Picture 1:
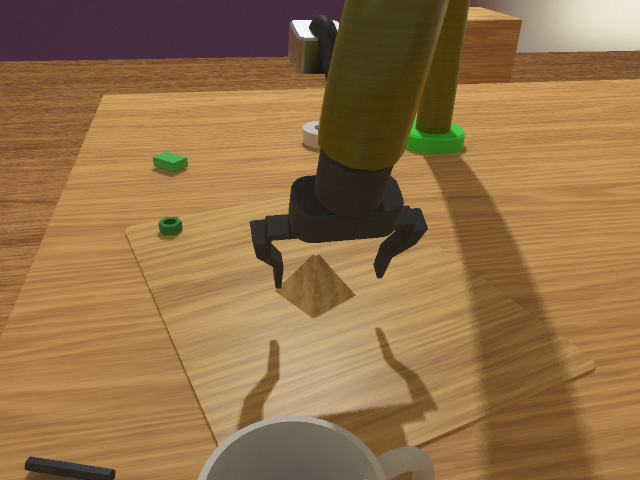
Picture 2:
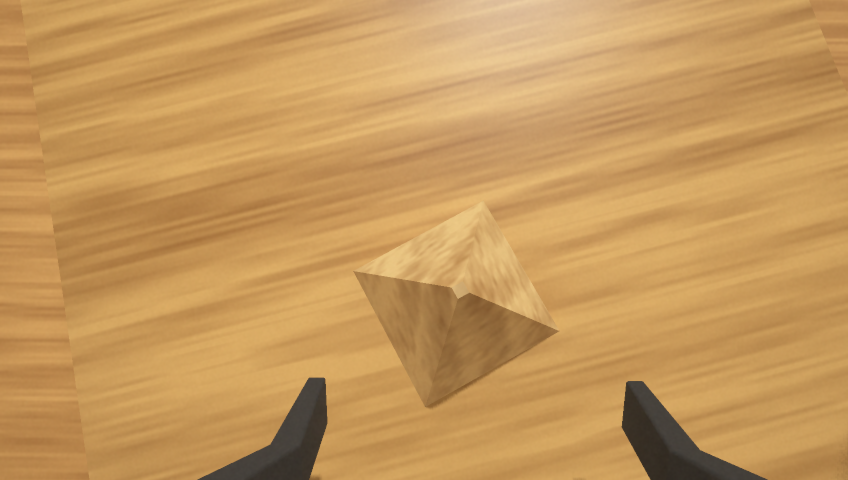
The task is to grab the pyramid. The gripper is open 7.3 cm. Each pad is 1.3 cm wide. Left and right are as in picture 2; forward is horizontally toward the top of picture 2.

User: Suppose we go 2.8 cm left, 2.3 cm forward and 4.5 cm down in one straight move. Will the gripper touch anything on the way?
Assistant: Yes.
